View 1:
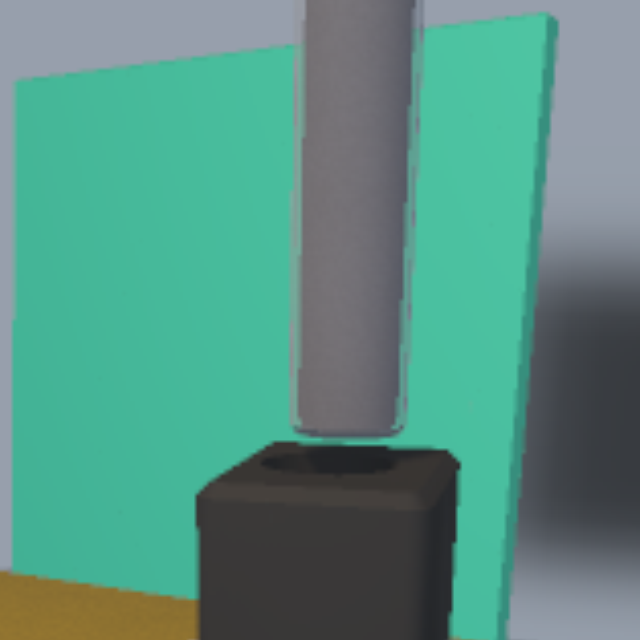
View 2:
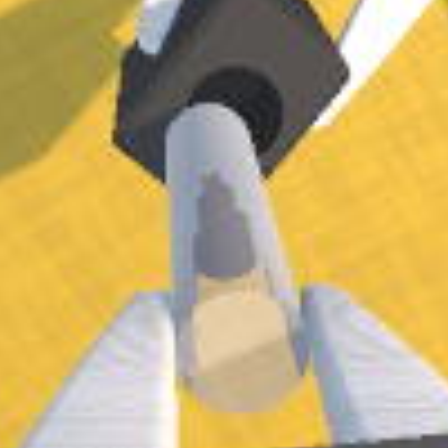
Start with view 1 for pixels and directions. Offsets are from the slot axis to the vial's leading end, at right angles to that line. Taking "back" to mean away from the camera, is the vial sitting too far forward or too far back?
too far back

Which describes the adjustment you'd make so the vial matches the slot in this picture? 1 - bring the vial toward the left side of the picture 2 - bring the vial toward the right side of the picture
1

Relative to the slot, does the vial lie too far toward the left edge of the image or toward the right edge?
It lies too far toward the right edge.

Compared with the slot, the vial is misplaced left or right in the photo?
Right
